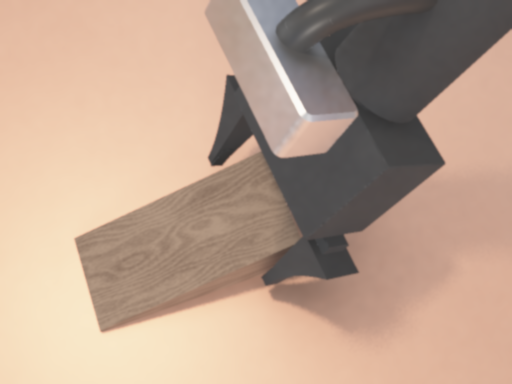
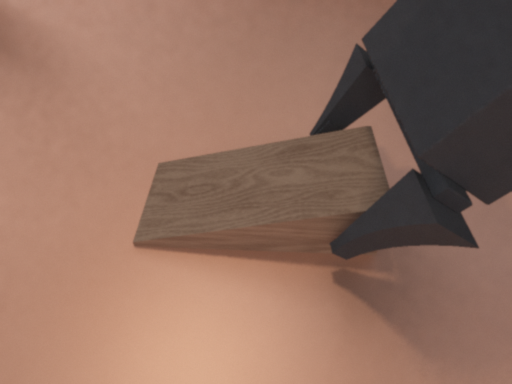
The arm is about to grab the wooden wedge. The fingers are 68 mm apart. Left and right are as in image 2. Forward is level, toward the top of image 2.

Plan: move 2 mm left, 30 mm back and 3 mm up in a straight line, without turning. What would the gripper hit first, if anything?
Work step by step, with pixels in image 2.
Path of the gripper's tip: (324, 188) to (330, 233)
Height above the table: 12 mm to 16 mm
After 10 mm, a finger hits the wooden wedge at (311, 150).
Answer: The wooden wedge
